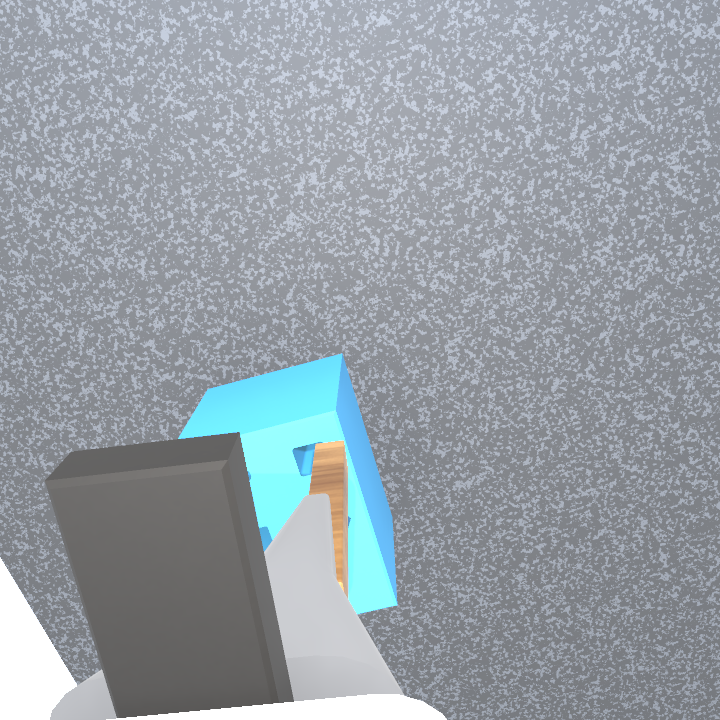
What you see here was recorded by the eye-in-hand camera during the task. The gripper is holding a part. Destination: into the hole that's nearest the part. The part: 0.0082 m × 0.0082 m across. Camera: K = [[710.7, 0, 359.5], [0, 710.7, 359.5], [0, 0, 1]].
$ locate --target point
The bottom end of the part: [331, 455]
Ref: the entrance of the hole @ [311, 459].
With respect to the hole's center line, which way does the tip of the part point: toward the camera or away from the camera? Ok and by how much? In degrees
away, 7 degrees

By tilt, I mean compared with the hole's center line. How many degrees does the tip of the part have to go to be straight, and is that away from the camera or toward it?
7°, toward the camera

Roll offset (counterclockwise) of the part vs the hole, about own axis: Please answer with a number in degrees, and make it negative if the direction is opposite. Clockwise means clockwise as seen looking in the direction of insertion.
-8

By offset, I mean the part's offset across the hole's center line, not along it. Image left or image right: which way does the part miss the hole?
Image right

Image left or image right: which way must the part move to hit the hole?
Image left

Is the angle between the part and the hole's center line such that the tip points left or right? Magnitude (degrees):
left, 1 degree

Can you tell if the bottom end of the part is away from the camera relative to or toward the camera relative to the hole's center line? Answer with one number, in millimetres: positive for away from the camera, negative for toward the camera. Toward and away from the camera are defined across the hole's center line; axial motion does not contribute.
-3.0

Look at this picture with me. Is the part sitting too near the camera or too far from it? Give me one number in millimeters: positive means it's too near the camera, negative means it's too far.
+3.0 mm

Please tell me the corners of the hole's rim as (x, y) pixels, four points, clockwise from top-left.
[291, 448], [322, 440], [331, 469], [301, 477]

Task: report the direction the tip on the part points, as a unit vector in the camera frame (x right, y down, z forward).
[-0.02, -0.20, 0.98]

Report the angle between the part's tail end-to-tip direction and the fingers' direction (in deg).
7 degrees

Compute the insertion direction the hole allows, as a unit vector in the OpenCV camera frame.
[0.01, -0.32, 0.95]

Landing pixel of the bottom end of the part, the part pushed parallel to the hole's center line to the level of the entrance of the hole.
[331, 452]

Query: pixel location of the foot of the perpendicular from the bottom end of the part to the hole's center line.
[311, 461]
